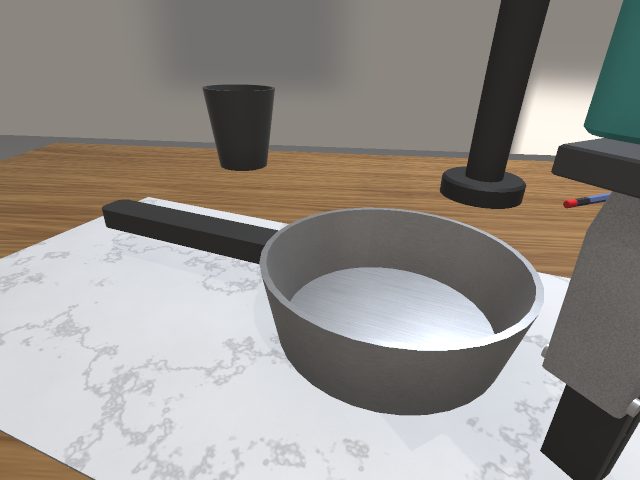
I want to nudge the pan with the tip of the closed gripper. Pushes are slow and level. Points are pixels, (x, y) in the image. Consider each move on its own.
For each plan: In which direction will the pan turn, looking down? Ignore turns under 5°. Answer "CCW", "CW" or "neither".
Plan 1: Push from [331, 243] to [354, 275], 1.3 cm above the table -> neither
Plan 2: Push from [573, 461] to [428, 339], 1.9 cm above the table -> neither
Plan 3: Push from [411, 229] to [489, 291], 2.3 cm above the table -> CW
